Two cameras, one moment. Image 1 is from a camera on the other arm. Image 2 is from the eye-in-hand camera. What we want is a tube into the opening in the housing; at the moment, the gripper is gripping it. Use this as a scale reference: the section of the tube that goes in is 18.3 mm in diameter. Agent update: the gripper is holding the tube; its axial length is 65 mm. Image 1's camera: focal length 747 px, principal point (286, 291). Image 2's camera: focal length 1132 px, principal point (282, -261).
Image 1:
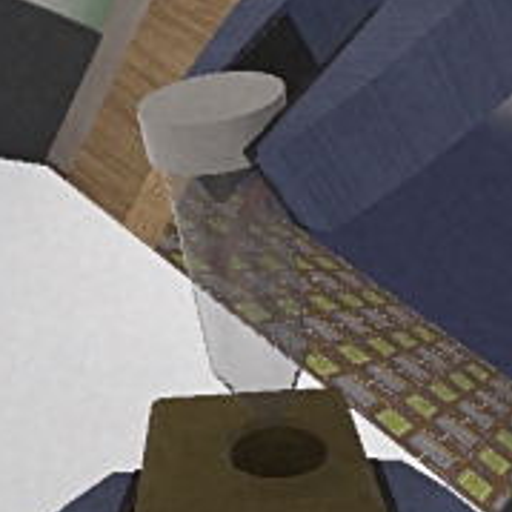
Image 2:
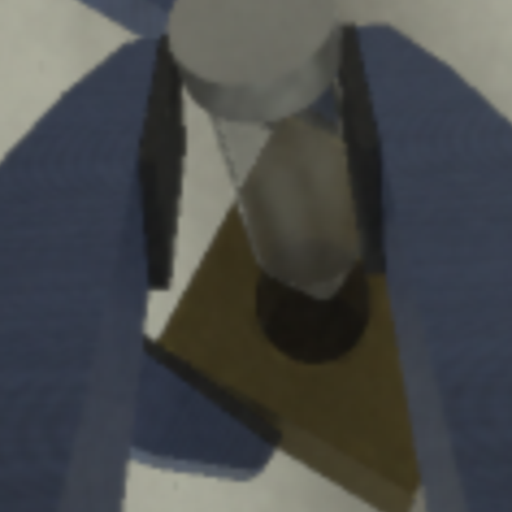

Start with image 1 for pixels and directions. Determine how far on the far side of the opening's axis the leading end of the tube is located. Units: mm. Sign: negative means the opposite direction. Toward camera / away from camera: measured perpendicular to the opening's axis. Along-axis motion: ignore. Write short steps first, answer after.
Image 1: tip at (271, 420), opening at (278, 445)
Image 2: tip at (323, 285), opening at (313, 296)
Let g be the gap along the axis, d the offset away from image 1's camera, and s the offset to the right in image 1
s ≈ -1.1 mm
In image 1 it looks 4.8 mm out along the axis: 0.85 g + 0.52 d = 4.8
In image 2 it looks 1.8 mm across the axis (right is positive): 0.84 d - 0.54 s = 1.8
Solving: g = 4.8 mm, d = 1.4 mm
=> +1.4
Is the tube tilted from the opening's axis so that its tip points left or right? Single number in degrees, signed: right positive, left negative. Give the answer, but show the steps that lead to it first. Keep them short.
Tip at (271, 420)
50 mm back along its center line: (228, 188)
If it were straight, that would be at (263, 164)
The difference has a component of 34.0 px left
At about 6.06 px/mm, that's 34.0 / 6.06 = 5.6 mm
Its tail end leans asin(5.6 / 50) = 6° that way, so its tip points right
=> +6
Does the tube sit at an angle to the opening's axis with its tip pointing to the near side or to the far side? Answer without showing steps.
far side
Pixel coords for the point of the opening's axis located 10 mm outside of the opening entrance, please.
(276, 399)
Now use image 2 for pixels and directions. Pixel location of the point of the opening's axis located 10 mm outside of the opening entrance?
(312, 277)
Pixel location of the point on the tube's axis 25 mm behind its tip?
(299, 195)
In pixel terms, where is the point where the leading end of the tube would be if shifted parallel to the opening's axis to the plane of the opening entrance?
(324, 295)
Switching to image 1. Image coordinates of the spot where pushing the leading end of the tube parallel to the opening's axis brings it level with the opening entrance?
(272, 441)
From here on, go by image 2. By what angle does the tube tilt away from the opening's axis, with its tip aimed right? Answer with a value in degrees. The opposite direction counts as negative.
+8
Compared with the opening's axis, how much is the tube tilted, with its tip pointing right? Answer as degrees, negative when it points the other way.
+8
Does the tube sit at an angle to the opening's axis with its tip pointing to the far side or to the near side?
near side
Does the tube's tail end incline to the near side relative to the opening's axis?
no
